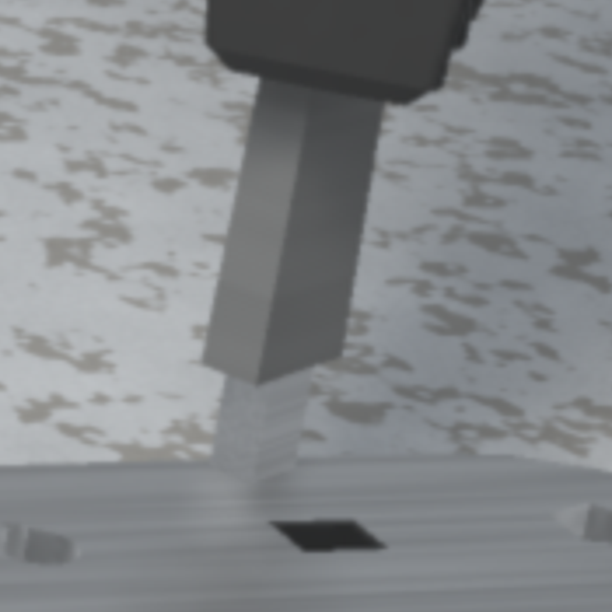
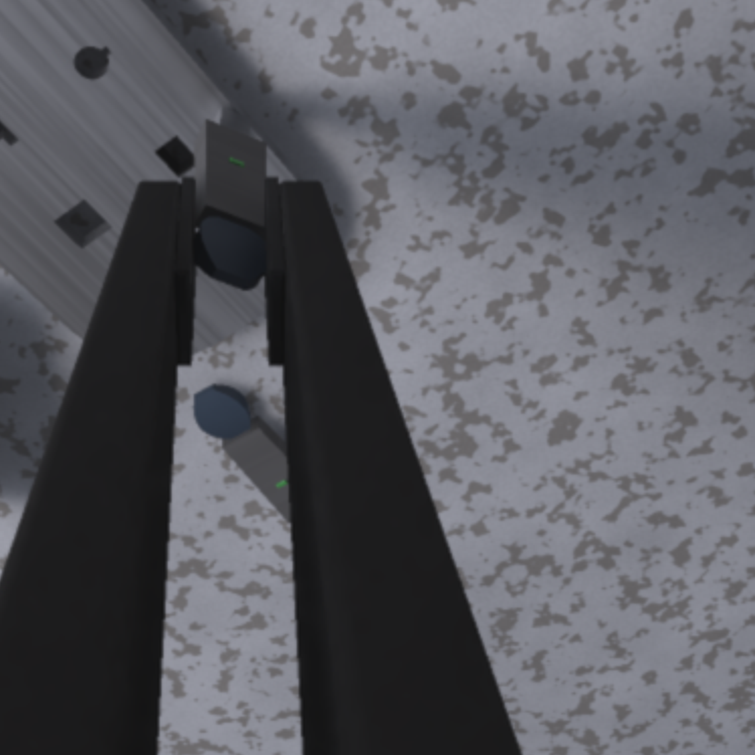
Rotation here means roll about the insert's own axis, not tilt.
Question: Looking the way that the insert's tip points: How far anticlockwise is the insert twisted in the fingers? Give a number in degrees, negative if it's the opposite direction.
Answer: -24
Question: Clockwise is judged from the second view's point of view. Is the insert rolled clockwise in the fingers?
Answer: Yes
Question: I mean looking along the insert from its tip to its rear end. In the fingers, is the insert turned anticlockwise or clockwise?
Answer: Anticlockwise
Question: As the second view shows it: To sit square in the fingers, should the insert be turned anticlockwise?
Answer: Yes
